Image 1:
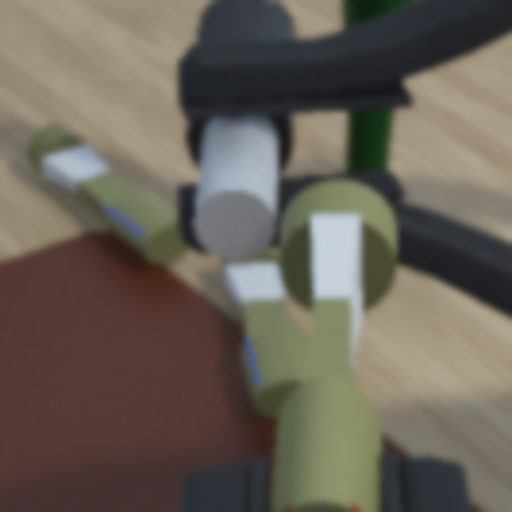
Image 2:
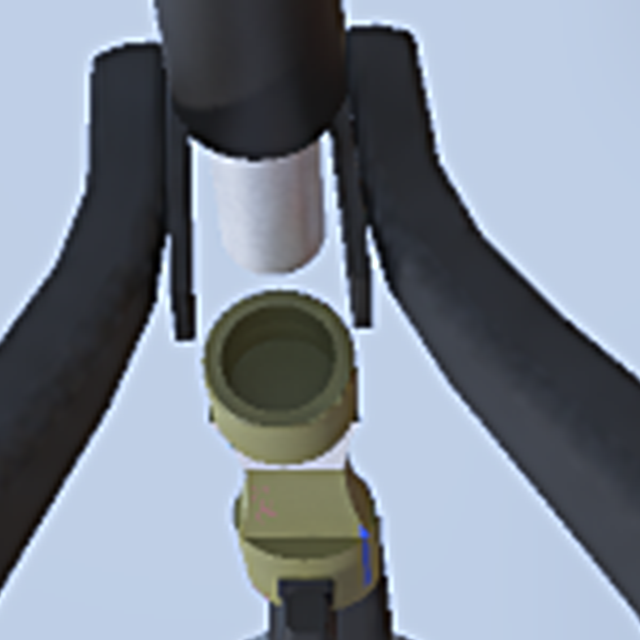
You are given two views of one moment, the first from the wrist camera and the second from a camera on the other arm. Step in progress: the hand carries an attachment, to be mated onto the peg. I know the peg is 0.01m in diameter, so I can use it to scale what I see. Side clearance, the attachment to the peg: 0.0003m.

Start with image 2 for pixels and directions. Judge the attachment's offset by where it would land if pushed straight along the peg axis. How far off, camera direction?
12.8 mm too close to the camera.
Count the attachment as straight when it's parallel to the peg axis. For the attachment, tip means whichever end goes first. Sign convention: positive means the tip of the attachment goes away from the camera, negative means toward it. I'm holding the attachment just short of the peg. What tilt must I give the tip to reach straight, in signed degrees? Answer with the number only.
2.6
